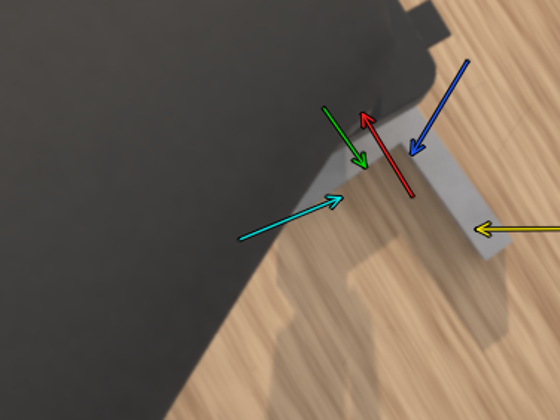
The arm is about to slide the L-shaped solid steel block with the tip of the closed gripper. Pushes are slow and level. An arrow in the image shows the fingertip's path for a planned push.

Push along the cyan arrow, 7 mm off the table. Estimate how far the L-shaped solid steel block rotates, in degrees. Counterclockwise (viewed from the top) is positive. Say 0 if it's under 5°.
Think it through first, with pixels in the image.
The push goes from (239, 239) to (340, 197).
In the image, it goes mostly right.
The center of mass is at (399, 173).
The push's line passes through the center of mass.
Pushing right, through the center of mass, slides it with almost no turn.
Answer: 0
